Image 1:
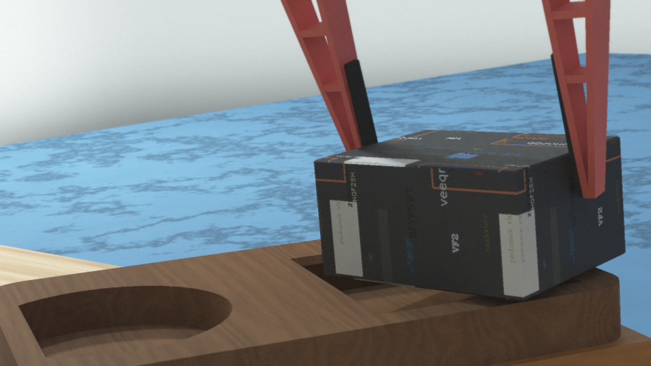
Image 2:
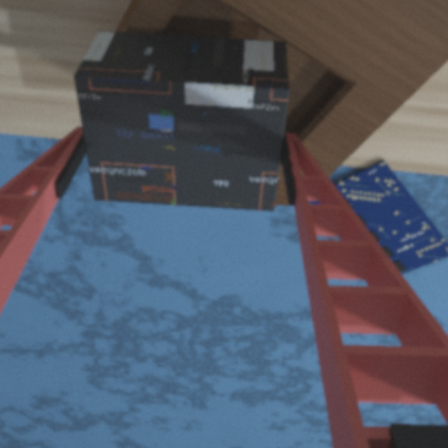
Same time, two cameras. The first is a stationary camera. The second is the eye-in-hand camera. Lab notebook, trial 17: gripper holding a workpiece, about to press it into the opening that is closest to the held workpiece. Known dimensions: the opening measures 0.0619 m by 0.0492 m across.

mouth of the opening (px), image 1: (426, 269)
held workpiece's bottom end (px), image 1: (473, 265)
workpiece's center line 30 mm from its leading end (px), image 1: (465, 148)
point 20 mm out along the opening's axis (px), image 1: (422, 193)
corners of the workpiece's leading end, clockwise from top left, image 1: (323, 275), (433, 235), (625, 253), (523, 302)
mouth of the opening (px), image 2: (232, 92)
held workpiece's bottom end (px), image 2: (193, 97)
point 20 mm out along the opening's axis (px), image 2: (229, 126)
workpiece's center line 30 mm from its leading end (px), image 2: (182, 150)
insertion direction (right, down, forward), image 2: [0.06, -0.62, 0.78]
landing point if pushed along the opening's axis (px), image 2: (193, 94)
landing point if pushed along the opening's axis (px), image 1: (474, 273)

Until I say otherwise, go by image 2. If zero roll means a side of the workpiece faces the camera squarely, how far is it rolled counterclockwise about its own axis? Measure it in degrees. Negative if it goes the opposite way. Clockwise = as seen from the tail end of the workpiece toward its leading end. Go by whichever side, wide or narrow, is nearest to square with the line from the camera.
10

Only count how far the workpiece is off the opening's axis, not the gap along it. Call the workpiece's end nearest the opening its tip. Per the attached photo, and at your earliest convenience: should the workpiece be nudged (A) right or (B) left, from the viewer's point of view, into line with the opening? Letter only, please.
A

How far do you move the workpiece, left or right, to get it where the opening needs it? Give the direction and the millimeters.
13.4 mm right

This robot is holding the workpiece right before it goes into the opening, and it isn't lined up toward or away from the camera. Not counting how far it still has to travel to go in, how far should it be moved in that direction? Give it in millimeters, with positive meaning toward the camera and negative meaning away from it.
+3.4 mm

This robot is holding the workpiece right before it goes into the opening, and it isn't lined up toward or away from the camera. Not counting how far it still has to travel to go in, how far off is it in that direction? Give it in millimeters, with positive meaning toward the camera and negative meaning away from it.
-3.4 mm

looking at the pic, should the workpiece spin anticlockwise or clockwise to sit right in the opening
clockwise

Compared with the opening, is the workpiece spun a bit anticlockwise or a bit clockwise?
anticlockwise

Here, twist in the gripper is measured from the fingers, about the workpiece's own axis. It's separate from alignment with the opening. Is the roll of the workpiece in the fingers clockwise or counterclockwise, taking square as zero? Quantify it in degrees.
0 degrees

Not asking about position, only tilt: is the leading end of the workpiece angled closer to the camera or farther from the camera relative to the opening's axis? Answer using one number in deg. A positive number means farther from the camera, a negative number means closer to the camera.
1

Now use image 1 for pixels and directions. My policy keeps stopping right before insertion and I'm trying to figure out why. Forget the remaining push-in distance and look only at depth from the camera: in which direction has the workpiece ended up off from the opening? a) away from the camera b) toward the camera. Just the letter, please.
b

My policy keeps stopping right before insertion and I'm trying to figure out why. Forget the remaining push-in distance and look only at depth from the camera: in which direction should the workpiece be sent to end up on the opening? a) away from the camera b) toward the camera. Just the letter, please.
a
